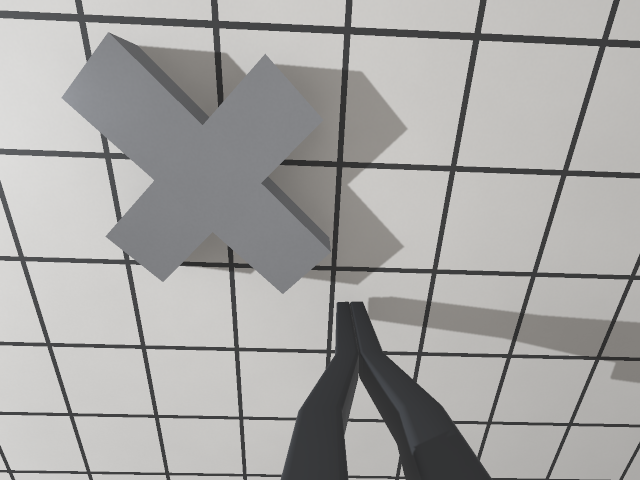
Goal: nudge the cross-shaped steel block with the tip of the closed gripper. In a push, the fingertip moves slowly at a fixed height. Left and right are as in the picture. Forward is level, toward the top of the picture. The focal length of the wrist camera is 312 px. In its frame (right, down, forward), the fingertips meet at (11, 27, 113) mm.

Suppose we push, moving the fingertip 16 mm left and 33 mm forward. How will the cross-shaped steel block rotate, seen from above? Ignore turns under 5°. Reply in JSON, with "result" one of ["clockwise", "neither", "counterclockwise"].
{"result": "counterclockwise"}

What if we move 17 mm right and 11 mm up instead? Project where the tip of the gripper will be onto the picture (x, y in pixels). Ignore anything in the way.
(405, 331)

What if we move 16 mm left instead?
(305, 313)

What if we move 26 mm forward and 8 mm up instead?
(355, 253)
